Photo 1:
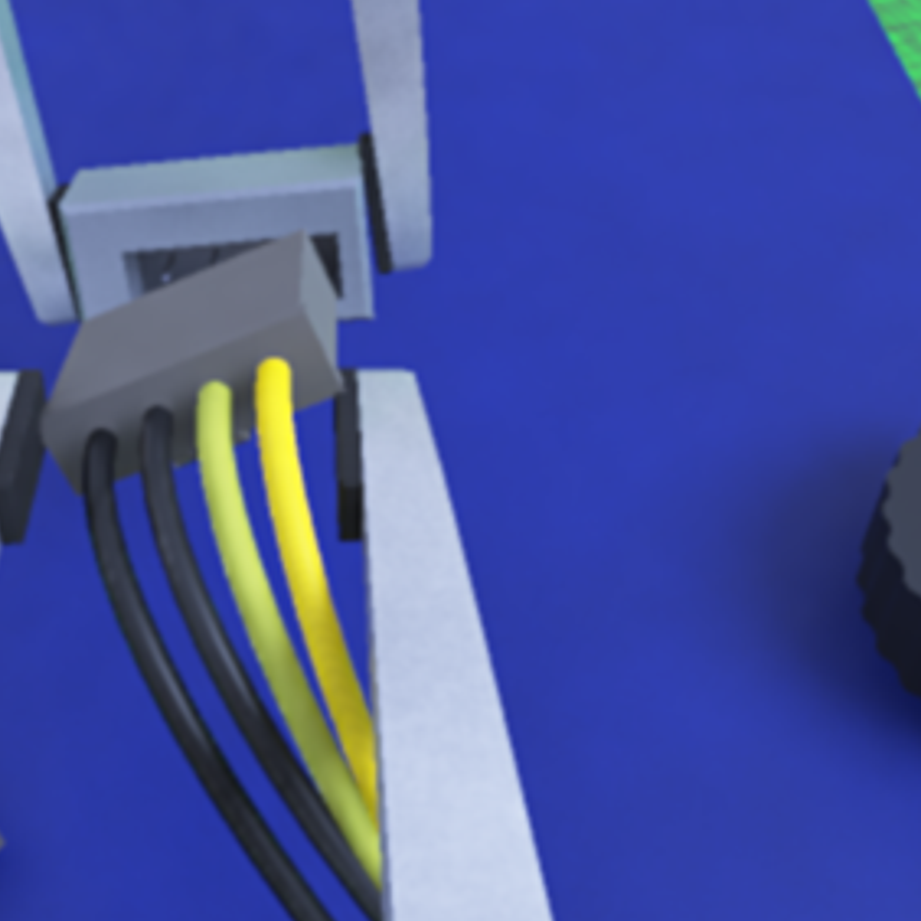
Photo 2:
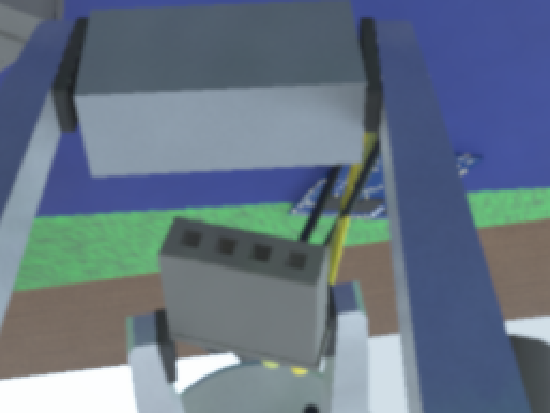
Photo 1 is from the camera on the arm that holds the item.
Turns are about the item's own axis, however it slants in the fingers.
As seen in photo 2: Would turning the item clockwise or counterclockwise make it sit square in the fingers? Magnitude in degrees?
counterclockwise, 24°
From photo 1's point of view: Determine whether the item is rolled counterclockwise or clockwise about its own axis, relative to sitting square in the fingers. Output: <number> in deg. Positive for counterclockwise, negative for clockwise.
24
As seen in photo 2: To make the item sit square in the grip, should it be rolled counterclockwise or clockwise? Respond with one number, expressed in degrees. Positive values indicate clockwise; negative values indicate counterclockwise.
-24
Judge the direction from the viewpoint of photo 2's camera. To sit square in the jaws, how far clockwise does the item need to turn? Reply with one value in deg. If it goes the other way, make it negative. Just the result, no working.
-24
